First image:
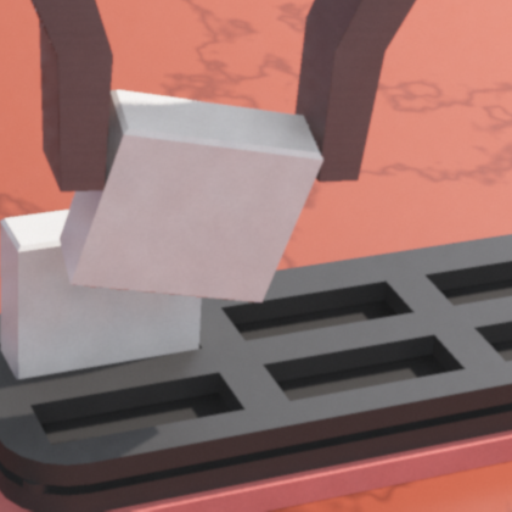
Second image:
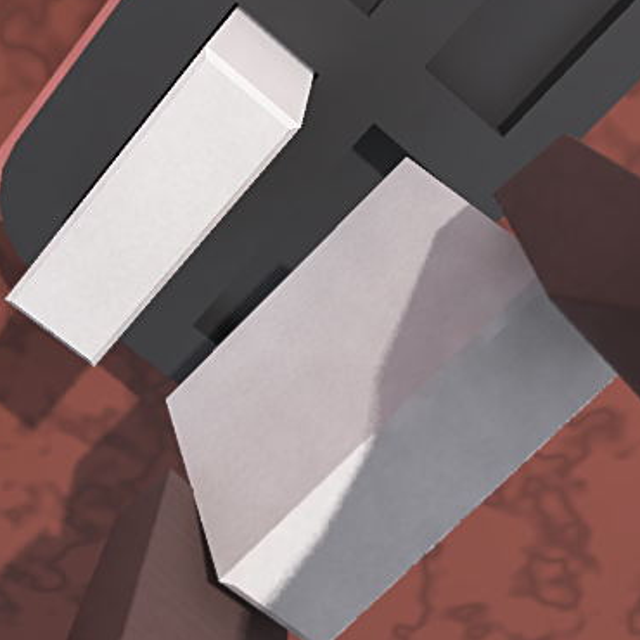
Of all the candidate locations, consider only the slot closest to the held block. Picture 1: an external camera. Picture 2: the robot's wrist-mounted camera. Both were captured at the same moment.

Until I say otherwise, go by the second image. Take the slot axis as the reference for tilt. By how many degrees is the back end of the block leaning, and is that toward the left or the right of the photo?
17.3°, toward the right.

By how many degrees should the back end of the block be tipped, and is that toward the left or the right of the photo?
17.3°, toward the left.

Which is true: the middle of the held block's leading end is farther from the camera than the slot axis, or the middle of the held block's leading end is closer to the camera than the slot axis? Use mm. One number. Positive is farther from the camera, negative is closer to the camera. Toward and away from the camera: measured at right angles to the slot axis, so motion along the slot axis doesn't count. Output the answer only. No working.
-4.4

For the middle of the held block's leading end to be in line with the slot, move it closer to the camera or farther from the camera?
farther

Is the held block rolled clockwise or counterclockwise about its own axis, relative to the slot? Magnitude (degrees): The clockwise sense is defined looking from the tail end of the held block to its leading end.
6.1° clockwise

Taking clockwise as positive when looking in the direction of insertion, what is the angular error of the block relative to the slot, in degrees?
6.1°

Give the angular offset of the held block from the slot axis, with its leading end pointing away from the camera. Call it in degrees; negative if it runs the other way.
2.0

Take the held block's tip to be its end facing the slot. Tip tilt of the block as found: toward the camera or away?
As found, the tip is tilted 2.0° away from the camera.
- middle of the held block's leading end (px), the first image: (160, 273)
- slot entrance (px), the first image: (138, 407)
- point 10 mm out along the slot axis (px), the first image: (139, 365)
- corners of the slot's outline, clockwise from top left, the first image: (30, 405), (219, 372), (245, 409), (51, 445)
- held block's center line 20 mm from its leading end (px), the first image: (190, 195)
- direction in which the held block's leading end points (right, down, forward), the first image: [-0.33, 0.77, 0.55]
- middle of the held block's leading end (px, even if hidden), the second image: (319, 313)
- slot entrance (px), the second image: (317, 260)
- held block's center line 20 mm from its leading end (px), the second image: (370, 386)
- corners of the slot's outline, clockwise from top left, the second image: (373, 122), (451, 190), (266, 383), (192, 325)
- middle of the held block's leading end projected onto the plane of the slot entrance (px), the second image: (328, 233)
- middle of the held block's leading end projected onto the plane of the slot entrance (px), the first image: (155, 399)

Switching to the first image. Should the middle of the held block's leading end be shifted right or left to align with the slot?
left

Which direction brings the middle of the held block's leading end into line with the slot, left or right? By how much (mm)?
3.5 mm left
